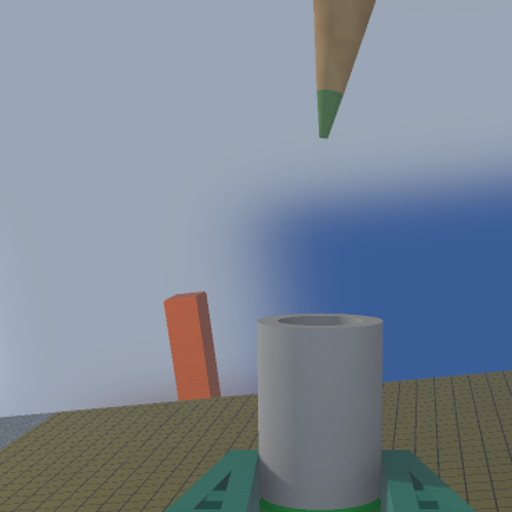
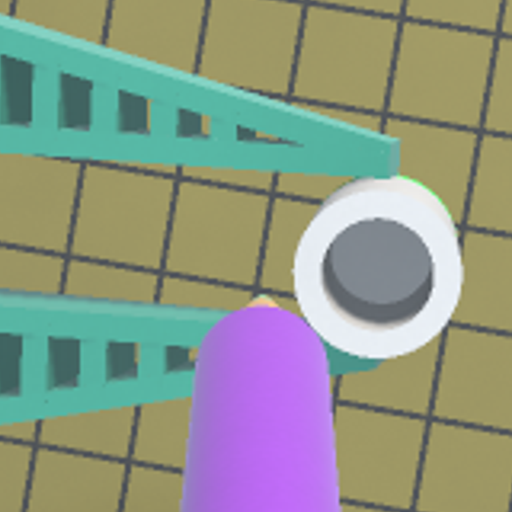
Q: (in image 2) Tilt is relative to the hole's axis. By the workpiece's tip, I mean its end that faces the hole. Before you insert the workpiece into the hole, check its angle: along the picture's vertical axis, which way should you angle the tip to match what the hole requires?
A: Down
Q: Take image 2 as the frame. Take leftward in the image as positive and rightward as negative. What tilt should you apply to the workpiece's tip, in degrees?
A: -4°
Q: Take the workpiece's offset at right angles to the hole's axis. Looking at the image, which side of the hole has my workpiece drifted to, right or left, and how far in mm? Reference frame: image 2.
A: Left, 10.7 mm
